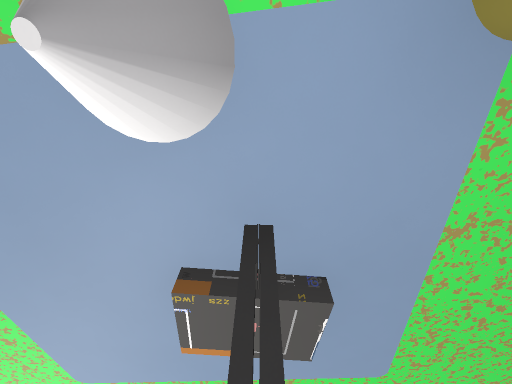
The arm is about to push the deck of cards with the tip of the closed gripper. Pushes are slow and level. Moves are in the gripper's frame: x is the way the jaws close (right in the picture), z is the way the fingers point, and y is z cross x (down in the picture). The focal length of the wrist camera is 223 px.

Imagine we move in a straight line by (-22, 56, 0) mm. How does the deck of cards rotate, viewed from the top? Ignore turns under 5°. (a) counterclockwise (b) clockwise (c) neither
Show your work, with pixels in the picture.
The push goes from (258, 236) to (221, 306).
In the picture, it goes mostly down.
The center of mass is at (250, 317). Projected to the push's height, it's at (250, 323).
The push's line passes left of the center of mass.
Pushing down, left of the center of mass, turns it counterclockwise.
Answer: a
